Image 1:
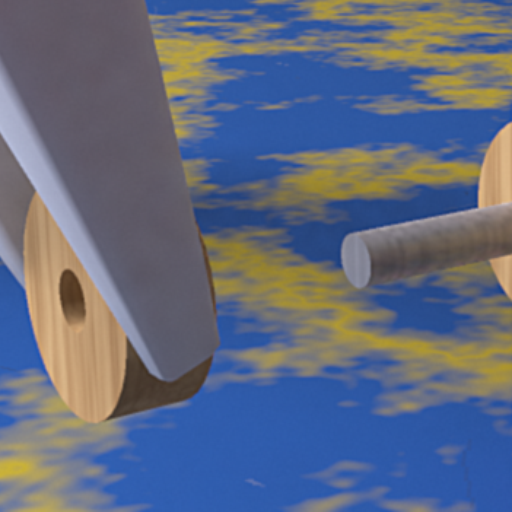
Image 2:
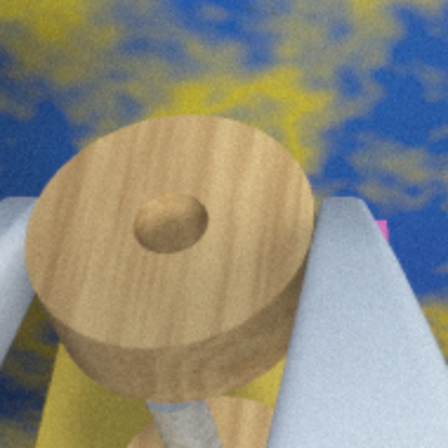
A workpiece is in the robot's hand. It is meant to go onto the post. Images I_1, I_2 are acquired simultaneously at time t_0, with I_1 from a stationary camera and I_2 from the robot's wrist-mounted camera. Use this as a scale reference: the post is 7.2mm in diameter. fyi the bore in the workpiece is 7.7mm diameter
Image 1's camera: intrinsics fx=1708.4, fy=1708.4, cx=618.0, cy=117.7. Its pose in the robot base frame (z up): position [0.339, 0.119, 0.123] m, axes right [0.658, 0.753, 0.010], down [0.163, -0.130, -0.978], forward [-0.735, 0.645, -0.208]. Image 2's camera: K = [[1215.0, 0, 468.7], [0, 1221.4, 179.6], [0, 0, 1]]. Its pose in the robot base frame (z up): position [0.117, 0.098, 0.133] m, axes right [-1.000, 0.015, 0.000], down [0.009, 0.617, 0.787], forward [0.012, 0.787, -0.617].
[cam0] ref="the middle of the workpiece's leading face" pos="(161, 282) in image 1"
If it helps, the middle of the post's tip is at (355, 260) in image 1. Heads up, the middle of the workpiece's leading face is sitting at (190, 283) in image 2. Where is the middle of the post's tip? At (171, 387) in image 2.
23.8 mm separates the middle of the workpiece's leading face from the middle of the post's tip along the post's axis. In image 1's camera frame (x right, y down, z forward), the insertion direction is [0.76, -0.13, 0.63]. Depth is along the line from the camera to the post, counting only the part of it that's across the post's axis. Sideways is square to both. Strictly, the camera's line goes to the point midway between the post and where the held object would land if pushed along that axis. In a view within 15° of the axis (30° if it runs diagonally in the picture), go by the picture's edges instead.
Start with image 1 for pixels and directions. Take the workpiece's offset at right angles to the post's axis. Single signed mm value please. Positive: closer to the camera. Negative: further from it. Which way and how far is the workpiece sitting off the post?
-6
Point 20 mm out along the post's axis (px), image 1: (214, 290)
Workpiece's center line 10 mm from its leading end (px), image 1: (83, 298)
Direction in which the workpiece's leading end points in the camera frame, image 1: [0.76, -0.13, 0.63]
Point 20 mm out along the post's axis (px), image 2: (137, 301)
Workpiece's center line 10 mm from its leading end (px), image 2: (173, 230)
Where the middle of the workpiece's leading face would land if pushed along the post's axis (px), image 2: (224, 387)
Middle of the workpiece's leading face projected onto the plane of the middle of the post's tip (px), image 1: (328, 248)
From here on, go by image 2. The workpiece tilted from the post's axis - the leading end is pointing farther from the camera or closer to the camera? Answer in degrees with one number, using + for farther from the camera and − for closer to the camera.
0
